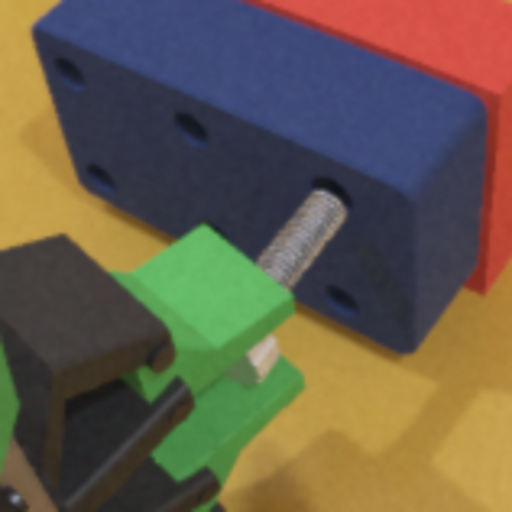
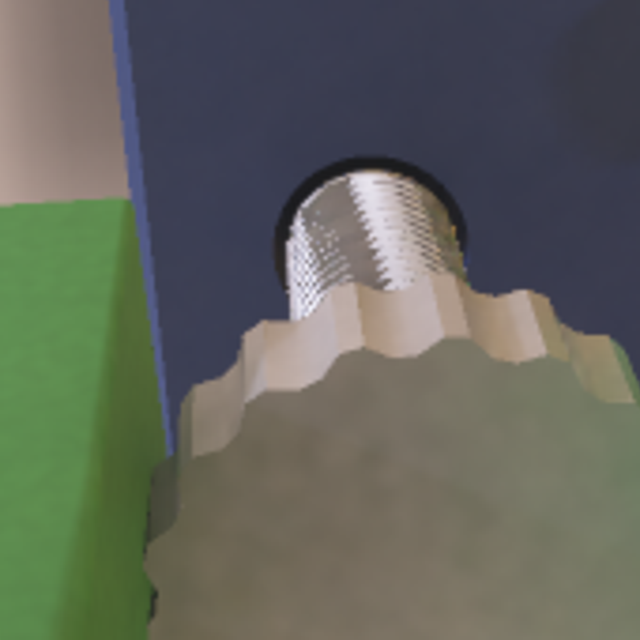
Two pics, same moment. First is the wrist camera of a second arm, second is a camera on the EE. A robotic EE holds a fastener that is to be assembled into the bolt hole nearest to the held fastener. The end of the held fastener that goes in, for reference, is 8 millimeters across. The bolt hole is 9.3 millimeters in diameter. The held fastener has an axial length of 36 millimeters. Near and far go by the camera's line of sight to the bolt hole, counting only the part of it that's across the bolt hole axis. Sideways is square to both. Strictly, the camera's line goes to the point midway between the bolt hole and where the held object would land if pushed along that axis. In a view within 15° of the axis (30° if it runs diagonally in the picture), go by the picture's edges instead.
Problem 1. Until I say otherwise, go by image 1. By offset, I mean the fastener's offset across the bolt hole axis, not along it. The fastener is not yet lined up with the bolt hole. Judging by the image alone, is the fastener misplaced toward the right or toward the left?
Toward the right
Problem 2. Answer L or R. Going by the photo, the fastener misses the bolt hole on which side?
R
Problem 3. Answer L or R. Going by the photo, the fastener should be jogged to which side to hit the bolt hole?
L
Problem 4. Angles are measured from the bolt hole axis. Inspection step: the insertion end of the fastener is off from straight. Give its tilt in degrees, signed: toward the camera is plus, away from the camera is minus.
2°
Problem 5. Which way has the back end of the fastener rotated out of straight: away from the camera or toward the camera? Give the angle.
Away from the camera, 2°
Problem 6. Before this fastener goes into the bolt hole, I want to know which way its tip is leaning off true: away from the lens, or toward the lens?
Toward the lens
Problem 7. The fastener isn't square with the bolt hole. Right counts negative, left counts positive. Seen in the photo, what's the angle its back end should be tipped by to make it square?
2°
